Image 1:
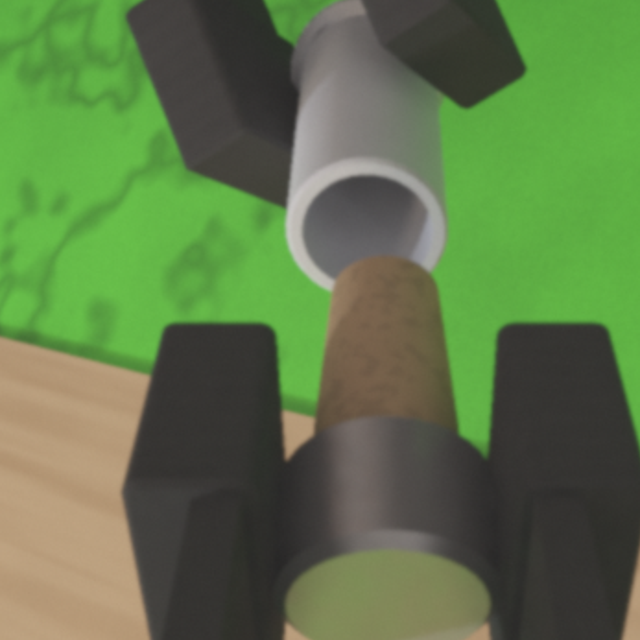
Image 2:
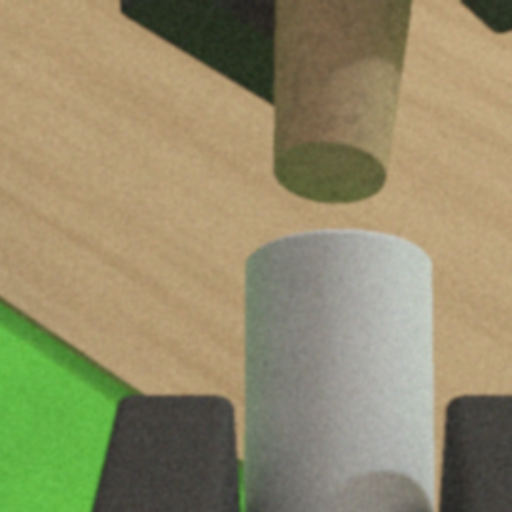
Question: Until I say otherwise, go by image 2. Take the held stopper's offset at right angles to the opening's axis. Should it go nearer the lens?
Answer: Yes
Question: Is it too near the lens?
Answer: No
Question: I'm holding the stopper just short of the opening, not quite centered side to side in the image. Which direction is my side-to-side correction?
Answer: Rightward.
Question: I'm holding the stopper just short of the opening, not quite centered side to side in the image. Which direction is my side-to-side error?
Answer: Leftward.
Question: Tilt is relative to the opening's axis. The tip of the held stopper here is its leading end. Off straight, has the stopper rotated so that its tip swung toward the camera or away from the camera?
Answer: Toward the camera
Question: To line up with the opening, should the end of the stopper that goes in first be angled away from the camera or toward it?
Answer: away
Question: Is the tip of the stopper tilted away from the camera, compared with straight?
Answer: No
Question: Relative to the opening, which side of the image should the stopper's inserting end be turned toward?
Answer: Right
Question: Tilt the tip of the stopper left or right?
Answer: Right
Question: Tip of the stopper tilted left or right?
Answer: Left
